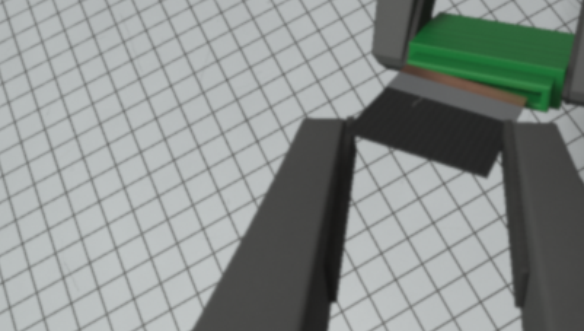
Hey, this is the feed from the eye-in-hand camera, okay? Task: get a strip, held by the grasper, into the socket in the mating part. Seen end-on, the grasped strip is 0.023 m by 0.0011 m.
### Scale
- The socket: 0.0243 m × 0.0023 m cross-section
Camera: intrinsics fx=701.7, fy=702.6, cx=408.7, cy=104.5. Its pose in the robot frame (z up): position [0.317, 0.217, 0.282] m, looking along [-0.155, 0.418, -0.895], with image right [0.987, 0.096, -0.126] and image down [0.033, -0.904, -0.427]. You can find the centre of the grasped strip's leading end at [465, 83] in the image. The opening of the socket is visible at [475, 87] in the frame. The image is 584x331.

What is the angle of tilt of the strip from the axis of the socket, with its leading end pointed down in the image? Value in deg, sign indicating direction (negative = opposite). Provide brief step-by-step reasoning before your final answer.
Leading end at [465, 83]
20 mm back along its center line: [429, 132]
If it were straight, that would be at [429, 134]
The difference has a component of 1.9 px up in the image
At about 5.5 px/mm, that's 1.9 / 5.5 = 0.3 mm
Its back end leans asin(0.3 / 20) = 1° that way, so its leading end points down in the image
So: 1

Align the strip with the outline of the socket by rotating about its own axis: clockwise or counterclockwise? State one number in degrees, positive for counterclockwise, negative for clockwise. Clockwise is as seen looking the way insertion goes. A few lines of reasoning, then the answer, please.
Across its leading end, its midline runs from [406, 66] to [526, 100]
Matched to the socket, that would run from [406, 71] to [527, 94]
So it's rolled about 6° clockwise
So: 6

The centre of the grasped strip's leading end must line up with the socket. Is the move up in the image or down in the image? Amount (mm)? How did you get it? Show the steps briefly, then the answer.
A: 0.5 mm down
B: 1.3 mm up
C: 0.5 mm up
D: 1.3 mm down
Leading end at [465, 83], socket at [475, 87]
Gap along the axis ≈ 1.7 mm
Pushed straight in, it lands at [468, 79]
Its miss has a component of 6.6 px up in the image
Scale that way ≈ 4.91 px/mm
Offset = 6.6 / 4.91 = 1.3 mm
So: D

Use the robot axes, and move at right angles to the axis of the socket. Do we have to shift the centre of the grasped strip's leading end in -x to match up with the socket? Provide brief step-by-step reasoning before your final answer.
Move right ≈ 1.4 mm, along [0.98, -0.19, 0.09]
Move down in the image ≈ 1.3 mm, along [-0.04, -0.61, -0.79]
x: 1.4 × 0.98 + 1.3 × -0.04 = 1.3 mm
So: No

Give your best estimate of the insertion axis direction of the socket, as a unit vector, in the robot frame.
[0.21, 0.77, -0.60]

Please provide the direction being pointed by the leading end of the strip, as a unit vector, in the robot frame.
[0.20, 0.76, -0.62]

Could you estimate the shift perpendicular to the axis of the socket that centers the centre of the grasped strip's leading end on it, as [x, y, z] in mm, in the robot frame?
[1.3, -1.1, -0.9]

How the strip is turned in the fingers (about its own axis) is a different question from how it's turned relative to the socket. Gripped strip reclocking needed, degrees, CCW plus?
+8°

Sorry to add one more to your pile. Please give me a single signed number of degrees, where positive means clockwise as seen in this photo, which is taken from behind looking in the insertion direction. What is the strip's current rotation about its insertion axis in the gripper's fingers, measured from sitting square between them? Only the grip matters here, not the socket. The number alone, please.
8

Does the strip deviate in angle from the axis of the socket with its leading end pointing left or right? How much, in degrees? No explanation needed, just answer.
0 deg

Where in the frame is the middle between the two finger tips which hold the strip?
[428, 135]

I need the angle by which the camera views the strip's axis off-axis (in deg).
29 deg

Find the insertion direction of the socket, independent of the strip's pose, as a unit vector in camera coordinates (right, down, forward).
[0.35, -0.43, 0.83]

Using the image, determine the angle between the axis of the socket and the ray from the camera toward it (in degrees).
29 deg

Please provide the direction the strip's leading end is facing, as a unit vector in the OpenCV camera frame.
[0.35, -0.42, 0.84]
